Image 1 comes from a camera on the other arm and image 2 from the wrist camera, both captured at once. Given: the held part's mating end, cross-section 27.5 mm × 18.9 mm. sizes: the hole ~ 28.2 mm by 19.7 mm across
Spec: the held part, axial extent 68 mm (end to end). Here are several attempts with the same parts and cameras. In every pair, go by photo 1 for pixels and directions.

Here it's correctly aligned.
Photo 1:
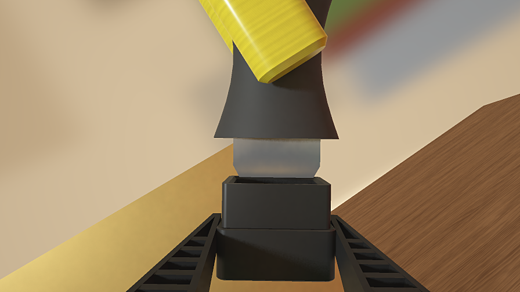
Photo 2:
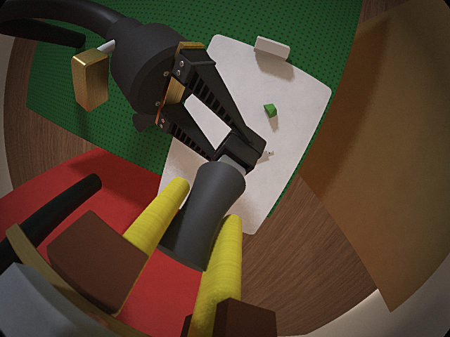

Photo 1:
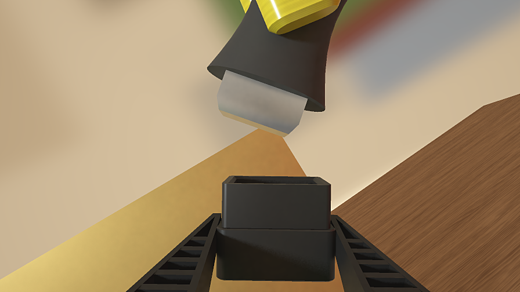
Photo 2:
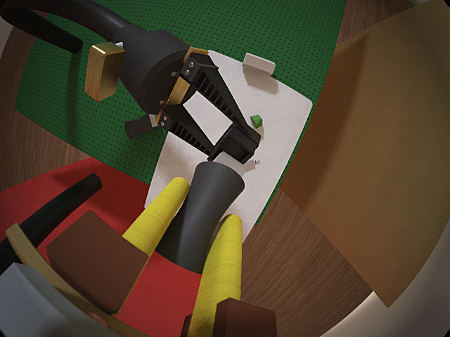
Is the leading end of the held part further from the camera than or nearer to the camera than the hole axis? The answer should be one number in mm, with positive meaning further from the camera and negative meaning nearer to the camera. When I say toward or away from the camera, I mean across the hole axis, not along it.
0
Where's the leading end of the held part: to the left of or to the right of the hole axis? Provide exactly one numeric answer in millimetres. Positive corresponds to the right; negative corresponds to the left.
-8
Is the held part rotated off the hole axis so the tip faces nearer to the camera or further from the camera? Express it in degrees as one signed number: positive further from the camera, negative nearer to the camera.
-4
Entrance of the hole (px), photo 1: [275, 179]
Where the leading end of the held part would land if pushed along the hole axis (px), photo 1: [253, 179]
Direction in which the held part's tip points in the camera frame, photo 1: [-0.33, 0.94, -0.05]

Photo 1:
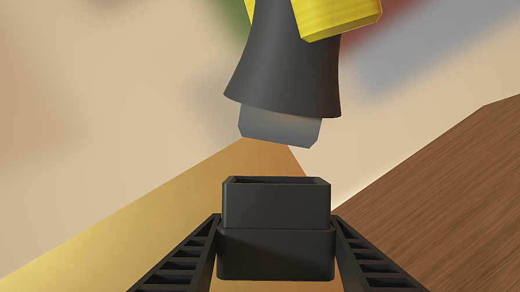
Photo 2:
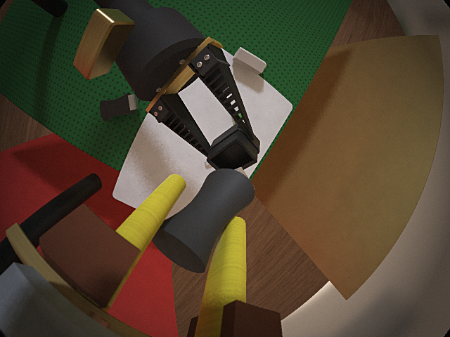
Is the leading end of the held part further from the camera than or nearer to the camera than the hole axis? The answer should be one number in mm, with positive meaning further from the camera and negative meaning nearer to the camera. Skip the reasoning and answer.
9
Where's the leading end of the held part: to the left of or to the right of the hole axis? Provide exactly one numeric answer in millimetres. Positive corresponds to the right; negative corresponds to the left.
0
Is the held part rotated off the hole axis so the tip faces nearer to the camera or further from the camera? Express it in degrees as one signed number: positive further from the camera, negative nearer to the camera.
17
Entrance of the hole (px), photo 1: [275, 179]
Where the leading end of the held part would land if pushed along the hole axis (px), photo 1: [275, 177]
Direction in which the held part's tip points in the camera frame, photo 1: [-0.17, 0.94, 0.31]

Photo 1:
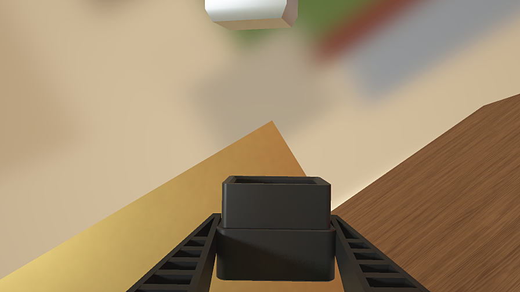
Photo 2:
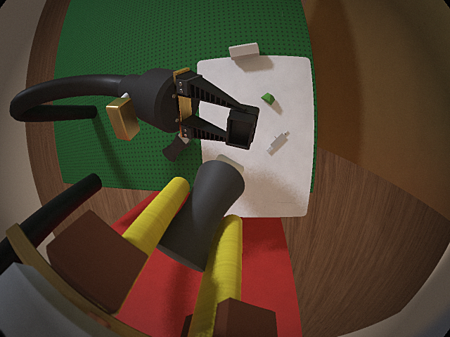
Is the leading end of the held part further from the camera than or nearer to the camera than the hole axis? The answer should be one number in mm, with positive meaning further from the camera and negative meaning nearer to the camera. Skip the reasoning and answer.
2
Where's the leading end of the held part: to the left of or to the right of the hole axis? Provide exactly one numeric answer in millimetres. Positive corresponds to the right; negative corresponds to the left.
-8
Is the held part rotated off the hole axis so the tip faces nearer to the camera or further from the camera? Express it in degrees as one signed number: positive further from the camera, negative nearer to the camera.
8
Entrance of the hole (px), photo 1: [275, 179]
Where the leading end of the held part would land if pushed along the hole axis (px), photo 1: [251, 178]
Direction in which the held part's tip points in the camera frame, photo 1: [-0.01, 0.99, 0.15]

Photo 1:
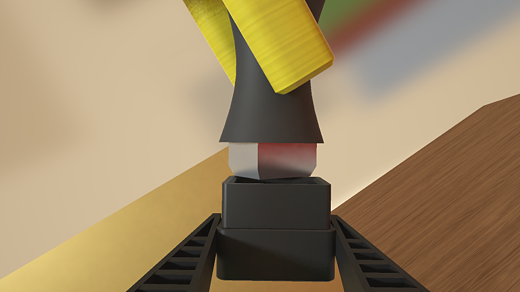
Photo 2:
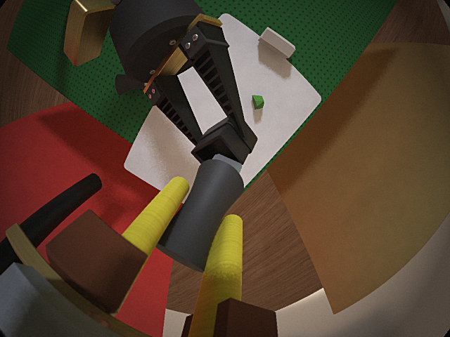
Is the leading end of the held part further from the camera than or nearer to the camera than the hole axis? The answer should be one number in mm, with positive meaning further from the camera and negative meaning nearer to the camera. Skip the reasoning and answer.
12
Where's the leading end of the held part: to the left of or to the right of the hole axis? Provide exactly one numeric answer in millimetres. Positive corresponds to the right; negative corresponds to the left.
-1
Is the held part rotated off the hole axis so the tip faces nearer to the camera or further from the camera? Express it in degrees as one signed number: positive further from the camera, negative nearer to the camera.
0
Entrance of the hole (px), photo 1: [275, 179]
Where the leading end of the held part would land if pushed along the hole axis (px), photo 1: [272, 176]
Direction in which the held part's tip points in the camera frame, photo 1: [-0.01, 1.00, 0.01]

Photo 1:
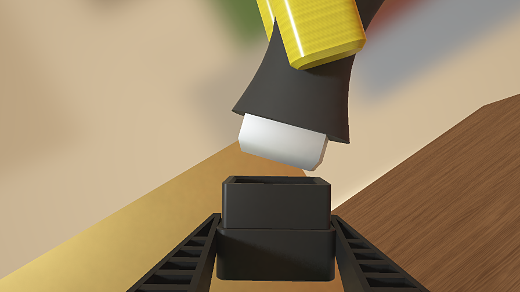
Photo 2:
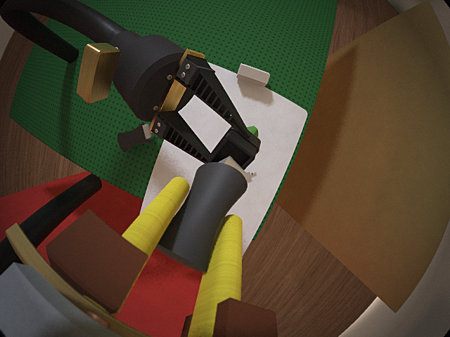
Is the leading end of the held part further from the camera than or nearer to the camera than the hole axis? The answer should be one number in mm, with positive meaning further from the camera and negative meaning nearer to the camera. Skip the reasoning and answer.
2
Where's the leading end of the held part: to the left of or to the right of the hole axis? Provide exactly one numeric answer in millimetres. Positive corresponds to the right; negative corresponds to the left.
1
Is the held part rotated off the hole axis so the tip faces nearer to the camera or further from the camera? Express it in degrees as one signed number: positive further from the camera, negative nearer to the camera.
-1
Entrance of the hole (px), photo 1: [275, 179]
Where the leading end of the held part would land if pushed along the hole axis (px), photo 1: [278, 179]
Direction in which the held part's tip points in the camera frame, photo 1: [-0.28, 0.96, 0.00]
